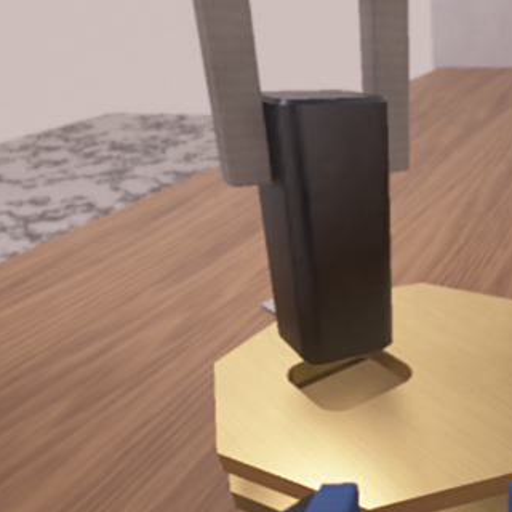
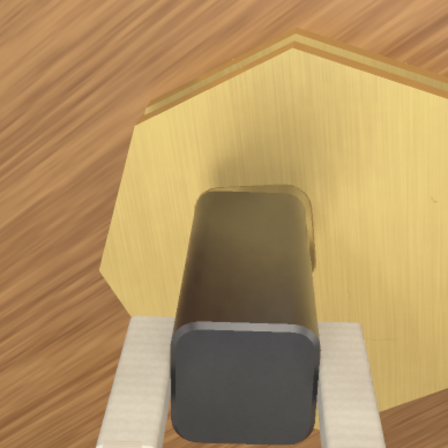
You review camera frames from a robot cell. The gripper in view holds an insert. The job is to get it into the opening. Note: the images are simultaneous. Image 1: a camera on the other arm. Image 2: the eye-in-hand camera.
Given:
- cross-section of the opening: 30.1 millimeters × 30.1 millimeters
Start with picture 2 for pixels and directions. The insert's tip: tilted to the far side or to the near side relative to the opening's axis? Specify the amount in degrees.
3.1° to the far side

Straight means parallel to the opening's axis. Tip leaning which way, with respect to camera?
Away from the camera.

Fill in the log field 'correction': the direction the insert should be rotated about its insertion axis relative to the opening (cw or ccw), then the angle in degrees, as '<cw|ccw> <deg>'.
ccw 7.6

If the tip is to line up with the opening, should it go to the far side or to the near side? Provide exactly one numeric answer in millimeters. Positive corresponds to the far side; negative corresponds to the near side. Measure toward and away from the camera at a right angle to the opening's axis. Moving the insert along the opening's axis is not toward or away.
4.4

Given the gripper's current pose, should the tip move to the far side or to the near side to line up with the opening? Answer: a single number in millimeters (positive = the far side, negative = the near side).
4.4

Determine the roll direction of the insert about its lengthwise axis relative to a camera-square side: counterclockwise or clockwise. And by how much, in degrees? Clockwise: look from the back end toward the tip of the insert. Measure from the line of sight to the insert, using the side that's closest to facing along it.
0.0°

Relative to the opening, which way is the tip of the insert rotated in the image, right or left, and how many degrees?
Left, 4.6 degrees

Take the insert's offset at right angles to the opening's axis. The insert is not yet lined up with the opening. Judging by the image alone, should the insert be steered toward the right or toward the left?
Toward the right

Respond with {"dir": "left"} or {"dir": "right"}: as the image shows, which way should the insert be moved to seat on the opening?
{"dir": "right"}
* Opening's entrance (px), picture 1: [349, 373]
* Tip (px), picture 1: [335, 339]
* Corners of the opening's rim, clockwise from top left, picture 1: [278, 371], [362, 337], [421, 374], [333, 416]
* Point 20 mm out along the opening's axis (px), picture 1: [340, 311]
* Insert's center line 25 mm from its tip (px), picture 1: [328, 253]
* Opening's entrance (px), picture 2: [255, 238]
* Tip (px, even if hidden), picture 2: [249, 240]
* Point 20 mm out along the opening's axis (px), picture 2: [247, 277]
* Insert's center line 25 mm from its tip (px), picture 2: [247, 289]
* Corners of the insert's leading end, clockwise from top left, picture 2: [199, 192], [302, 196], [296, 285], [198, 282]
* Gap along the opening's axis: 9.4 mm
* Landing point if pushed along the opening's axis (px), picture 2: [253, 223]
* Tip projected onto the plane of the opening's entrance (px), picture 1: [339, 367]

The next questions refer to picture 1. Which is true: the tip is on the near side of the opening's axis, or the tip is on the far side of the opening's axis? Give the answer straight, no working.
Far side
